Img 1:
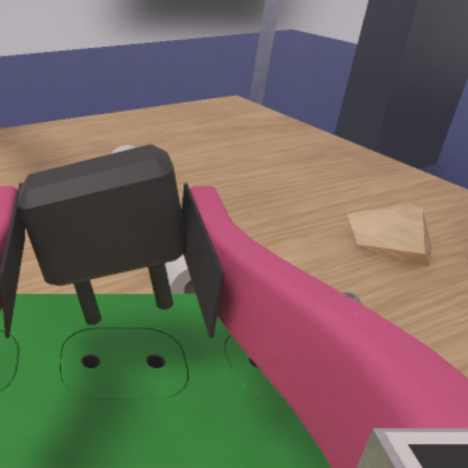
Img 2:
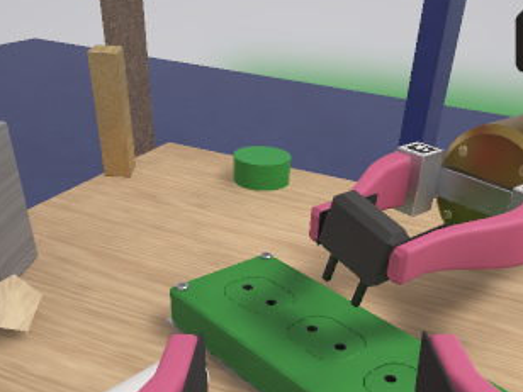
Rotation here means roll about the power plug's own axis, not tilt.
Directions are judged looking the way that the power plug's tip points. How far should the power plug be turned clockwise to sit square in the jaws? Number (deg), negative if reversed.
1.5

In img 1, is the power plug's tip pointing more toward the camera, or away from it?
Away
